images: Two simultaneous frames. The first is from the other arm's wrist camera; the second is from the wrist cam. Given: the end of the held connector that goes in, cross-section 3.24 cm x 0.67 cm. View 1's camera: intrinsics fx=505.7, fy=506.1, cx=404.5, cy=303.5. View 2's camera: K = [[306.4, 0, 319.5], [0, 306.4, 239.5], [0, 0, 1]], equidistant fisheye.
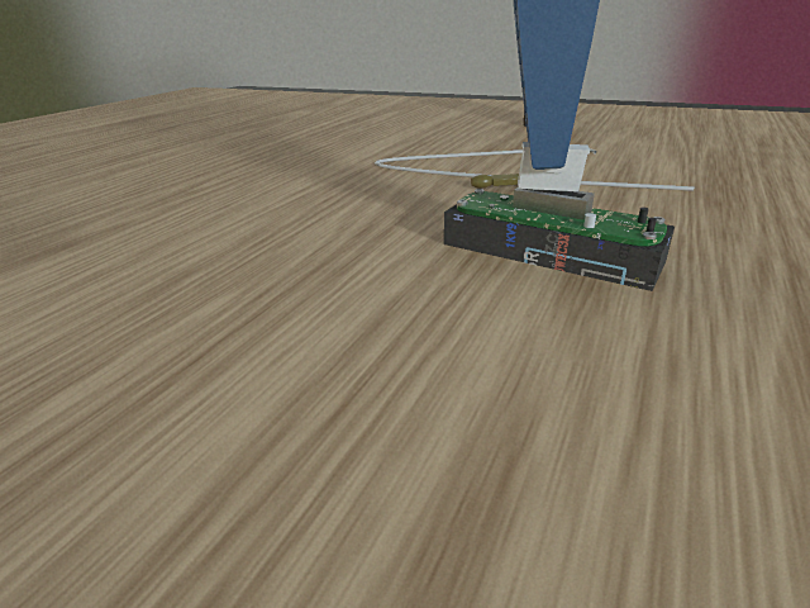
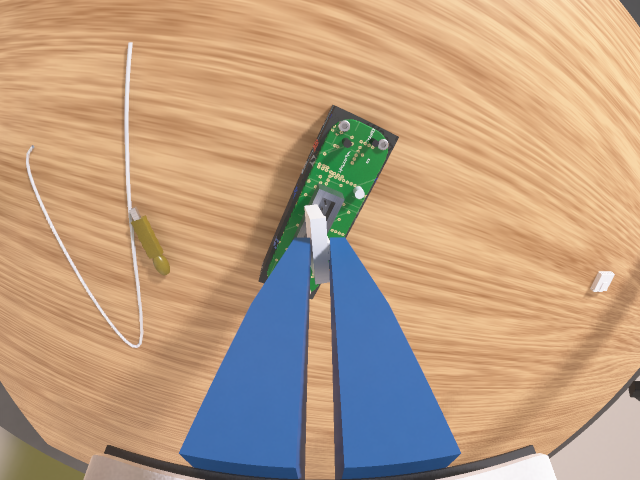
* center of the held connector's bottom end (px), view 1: (547, 187)
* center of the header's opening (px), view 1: (553, 191)
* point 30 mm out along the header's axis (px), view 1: (560, 135)
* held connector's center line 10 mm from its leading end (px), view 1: (550, 170)
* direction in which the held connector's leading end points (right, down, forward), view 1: [-0.02, 0.79, 0.62]
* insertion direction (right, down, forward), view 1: [0.03, 0.86, 0.51]
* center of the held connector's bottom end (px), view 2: (312, 233)
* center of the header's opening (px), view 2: (316, 226)
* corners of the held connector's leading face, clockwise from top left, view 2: (304, 205), (317, 204), (321, 259), (309, 261)
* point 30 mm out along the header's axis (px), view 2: (318, 255)
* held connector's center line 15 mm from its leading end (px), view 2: (317, 245)
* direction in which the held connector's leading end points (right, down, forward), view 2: [-0.17, -0.39, 0.90]
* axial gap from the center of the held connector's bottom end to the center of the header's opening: 1.5 mm
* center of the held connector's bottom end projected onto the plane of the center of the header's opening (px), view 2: (312, 232)
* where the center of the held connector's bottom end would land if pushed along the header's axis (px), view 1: (547, 190)

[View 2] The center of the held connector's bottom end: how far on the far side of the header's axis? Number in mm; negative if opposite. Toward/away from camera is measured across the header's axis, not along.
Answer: 3.2

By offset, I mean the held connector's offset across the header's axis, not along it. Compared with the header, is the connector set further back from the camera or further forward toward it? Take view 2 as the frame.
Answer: Further back

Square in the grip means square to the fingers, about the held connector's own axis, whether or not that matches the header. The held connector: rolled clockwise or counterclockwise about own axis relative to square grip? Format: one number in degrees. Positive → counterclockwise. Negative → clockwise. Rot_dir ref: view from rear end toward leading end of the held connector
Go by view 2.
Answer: 4

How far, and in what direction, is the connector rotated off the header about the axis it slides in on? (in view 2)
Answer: 28 degrees counterclockwise

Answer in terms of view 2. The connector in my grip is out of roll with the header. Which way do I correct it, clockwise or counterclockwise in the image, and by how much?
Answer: Clockwise, by 28°.

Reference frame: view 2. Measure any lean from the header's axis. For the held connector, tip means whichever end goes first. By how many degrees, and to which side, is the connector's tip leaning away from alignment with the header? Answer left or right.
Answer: 7 degrees, left

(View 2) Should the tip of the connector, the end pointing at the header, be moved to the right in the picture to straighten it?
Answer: Yes

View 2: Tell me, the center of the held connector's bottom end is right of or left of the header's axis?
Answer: left

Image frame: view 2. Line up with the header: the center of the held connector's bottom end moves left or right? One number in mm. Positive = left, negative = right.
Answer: -2.0
